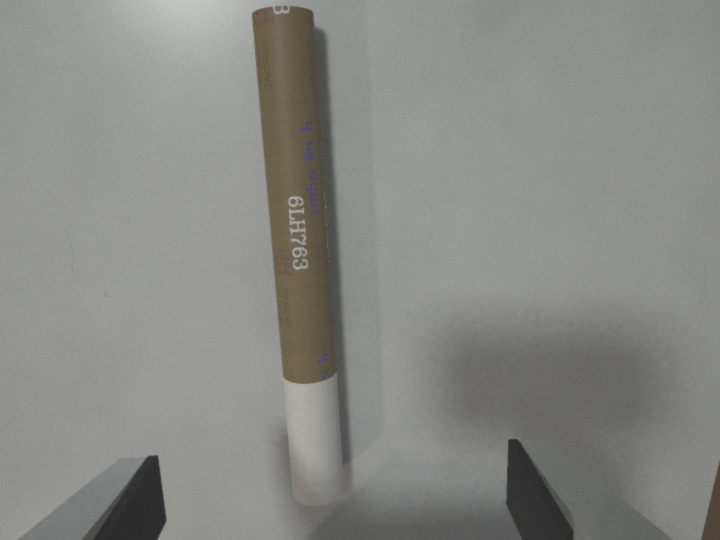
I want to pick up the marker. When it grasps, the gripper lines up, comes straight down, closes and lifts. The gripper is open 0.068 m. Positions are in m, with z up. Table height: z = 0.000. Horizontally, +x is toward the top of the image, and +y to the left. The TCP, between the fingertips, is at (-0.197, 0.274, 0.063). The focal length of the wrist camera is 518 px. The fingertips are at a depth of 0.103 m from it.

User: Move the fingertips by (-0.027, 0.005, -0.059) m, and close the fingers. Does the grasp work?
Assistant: Yes
